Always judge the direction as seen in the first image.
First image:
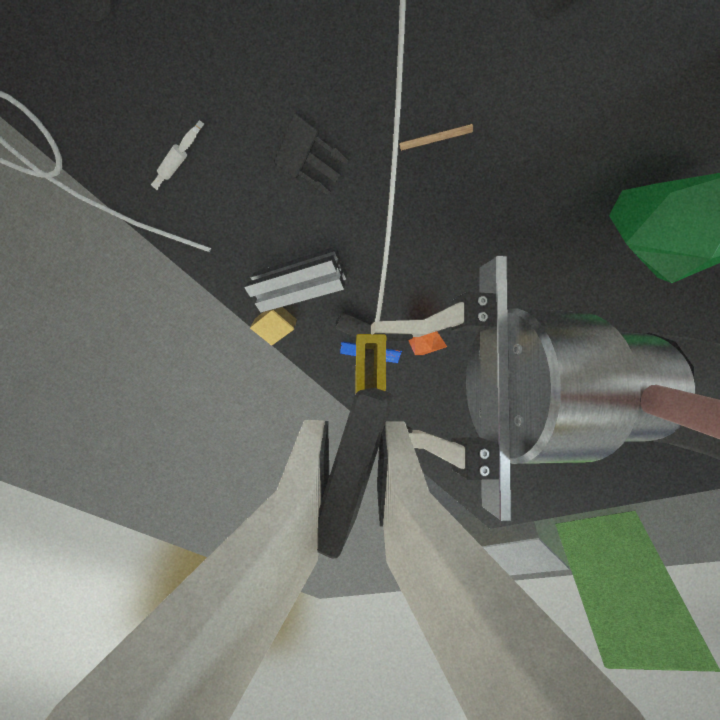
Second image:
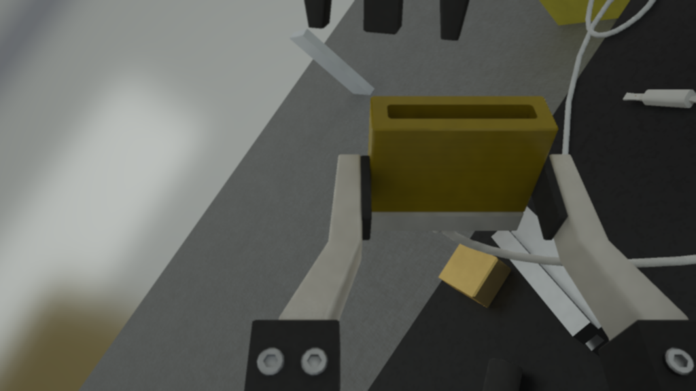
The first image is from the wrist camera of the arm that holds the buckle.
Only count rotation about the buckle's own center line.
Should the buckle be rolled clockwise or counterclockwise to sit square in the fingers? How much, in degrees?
Counterclockwise, 17°
